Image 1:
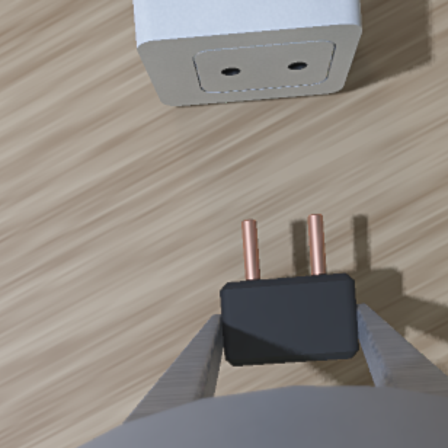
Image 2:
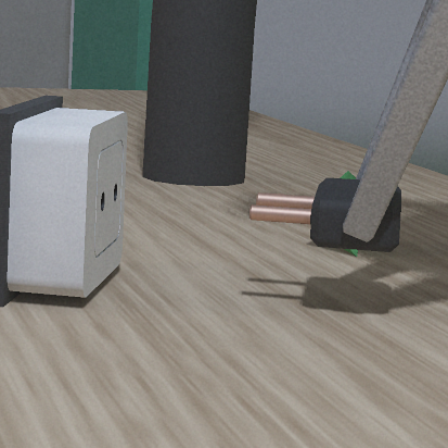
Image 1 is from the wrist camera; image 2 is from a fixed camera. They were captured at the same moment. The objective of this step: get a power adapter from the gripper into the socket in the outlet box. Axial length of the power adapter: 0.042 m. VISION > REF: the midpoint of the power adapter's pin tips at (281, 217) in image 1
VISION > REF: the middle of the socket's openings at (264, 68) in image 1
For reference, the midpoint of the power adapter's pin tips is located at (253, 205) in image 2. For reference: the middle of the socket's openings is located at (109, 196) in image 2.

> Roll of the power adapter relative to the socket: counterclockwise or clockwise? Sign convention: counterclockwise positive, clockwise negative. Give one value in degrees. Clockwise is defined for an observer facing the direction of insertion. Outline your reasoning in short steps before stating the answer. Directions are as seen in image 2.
Across its tip, its midline runs from (253, 212) to (253, 198)
Matched to the socket, that would run from (253, 213) to (253, 198)
So it's rolled about 2° counterclockwise
Final answer: 2

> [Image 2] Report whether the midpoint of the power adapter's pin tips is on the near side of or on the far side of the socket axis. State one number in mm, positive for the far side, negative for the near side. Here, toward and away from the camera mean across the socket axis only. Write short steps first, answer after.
Image 2: tip at (253, 205), socket at (109, 196)
Image 1: tip at (281, 217), socket at (264, 68)
Let g be the gap along the axis, d the offset away from image 2's camera, and s the offset downward in image 2
s ≈ -0.4 mm
In image 2 it looks 41.8 mm out along the axis: 0.98 g + 0.19 d = 41.8
In image 1 it looks 2.0 mm across the axis (right is positive): 0.98 d - 0.19 s = 2.0
Solving: g = 42.3 mm, d = 2.0 mm
Final answer: 2.0
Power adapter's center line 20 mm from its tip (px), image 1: (286, 287)
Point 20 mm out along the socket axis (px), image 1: (269, 139)
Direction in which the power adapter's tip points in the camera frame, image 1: [-0.07, -1.00, -0.04]
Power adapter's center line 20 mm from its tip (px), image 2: (323, 210)
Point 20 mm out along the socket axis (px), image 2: (176, 201)
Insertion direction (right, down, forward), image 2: [-0.97, -0.06, 0.22]
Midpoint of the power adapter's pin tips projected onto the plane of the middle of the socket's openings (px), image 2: (110, 195)
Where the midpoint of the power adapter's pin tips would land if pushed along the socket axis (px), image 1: (271, 68)
